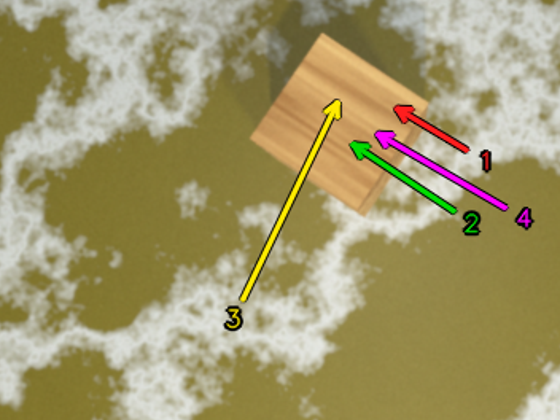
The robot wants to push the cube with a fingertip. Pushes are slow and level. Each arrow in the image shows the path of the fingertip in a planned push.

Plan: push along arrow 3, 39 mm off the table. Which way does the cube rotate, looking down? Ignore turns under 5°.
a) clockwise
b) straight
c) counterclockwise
a
